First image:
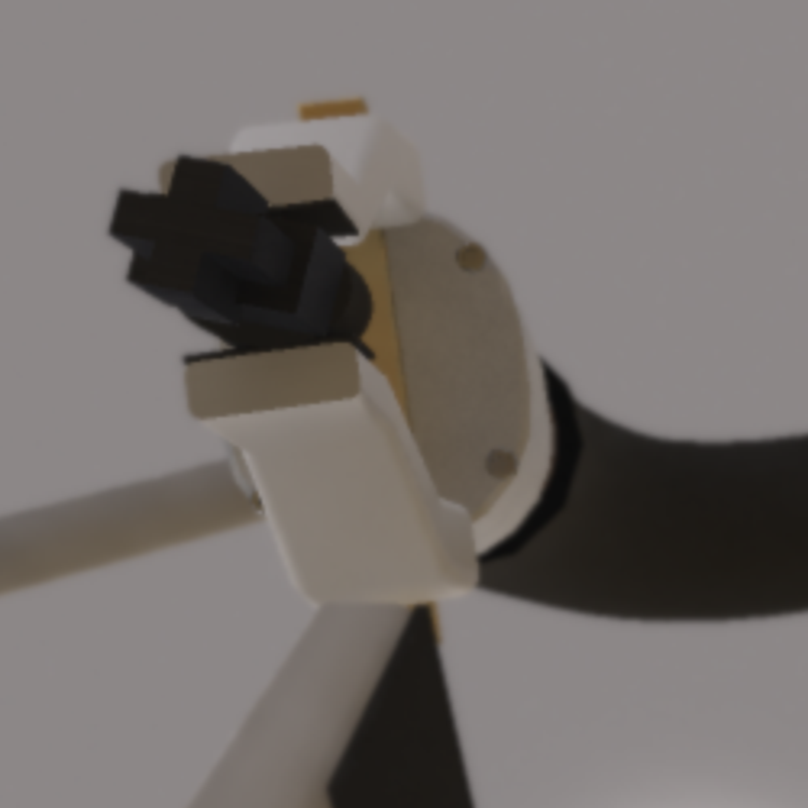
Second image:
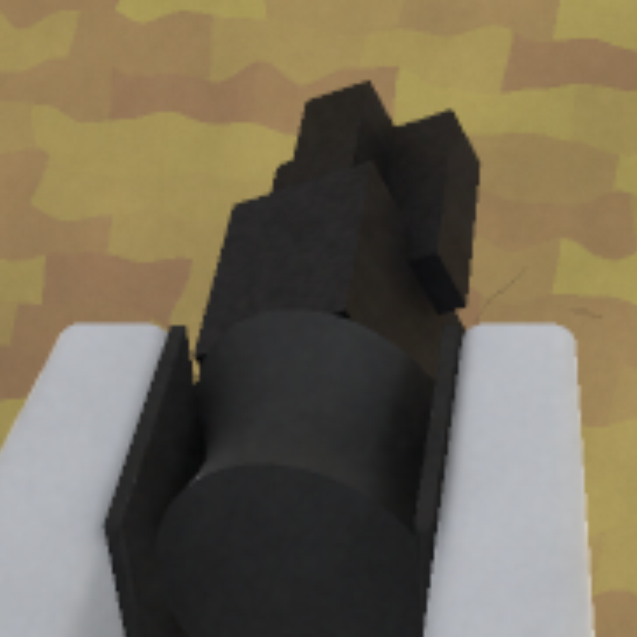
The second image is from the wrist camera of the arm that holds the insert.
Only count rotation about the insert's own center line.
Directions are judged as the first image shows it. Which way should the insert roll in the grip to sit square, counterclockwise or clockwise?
Counterclockwise
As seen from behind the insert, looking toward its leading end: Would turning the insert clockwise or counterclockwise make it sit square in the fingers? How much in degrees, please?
Clockwise, 20°
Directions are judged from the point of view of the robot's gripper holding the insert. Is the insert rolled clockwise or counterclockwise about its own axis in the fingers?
Counterclockwise
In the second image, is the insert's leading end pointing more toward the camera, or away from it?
Away
